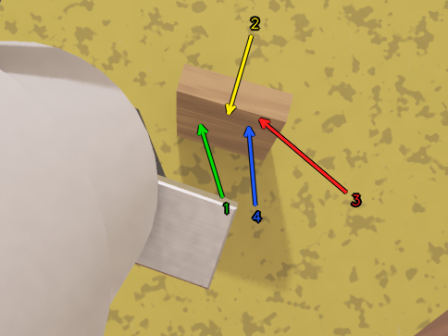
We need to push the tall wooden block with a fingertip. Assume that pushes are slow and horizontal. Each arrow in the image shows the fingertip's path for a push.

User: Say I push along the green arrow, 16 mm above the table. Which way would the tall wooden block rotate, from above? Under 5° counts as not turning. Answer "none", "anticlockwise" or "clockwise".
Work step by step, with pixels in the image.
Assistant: The push goes from (222, 196) to (200, 125).
In the image, it goes mostly up.
The center of mass is at (228, 117). Projected to the push's height, it's at (224, 130).
The push's line passes left of the center of mass.
Pushing up, left of the center of mass, turns it clockwise.
Answer: clockwise
